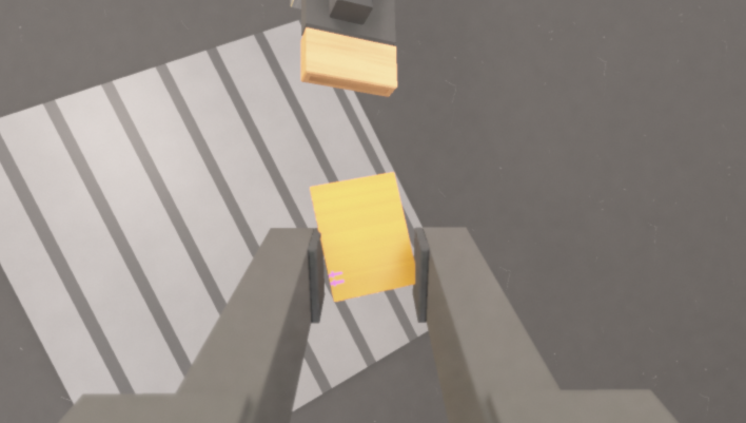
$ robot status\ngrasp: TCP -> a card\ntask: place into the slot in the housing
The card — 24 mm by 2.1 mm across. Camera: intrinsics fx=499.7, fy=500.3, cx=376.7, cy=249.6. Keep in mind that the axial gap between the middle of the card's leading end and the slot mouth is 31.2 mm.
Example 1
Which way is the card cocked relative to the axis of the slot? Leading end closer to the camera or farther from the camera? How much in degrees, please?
4 degrees closer
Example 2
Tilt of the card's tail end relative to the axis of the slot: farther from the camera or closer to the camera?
farther
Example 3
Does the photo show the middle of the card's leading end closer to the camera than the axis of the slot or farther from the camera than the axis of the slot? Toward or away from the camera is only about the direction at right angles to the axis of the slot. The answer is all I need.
closer
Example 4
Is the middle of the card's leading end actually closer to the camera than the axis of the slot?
yes
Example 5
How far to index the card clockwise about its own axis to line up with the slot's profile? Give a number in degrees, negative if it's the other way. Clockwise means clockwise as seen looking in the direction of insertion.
13
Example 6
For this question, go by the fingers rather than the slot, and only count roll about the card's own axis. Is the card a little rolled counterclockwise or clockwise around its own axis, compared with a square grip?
clockwise
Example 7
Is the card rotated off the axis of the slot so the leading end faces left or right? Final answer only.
left
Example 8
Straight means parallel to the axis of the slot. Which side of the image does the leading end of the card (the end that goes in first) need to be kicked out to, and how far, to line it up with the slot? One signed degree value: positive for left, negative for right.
-11°
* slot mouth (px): (349, 85)
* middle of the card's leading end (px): (352, 180)
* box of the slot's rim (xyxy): [308, 75, 389, 94]
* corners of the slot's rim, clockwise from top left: (310, 75), (389, 89), (385, 94), (308, 80)
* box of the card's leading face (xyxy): [309, 171, 394, 188]
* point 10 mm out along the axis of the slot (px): (350, 116)
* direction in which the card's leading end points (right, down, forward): [-0.22, -0.97, 0.09]
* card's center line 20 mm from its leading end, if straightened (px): (353, 250)
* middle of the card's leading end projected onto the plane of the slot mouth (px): (350, 77)
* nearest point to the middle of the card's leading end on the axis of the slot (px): (350, 185)
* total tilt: 12 degrees
